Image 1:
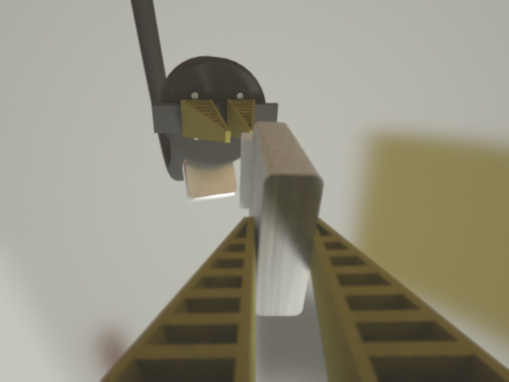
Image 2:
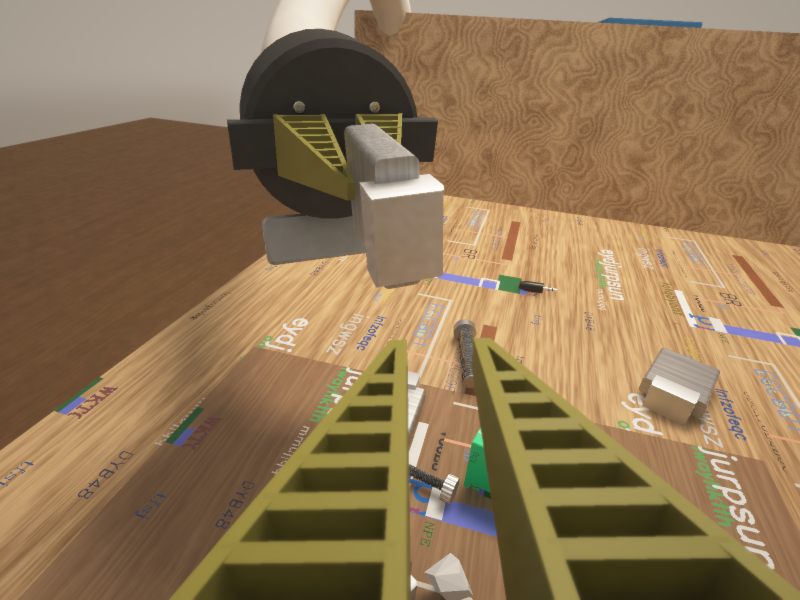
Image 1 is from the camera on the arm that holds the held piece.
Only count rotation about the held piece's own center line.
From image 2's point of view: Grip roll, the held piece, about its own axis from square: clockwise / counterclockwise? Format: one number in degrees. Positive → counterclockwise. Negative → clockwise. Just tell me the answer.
5.1
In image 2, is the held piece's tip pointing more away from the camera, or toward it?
Toward
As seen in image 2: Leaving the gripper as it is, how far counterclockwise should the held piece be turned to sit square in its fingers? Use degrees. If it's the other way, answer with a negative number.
-5.1
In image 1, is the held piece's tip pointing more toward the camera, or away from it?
Away
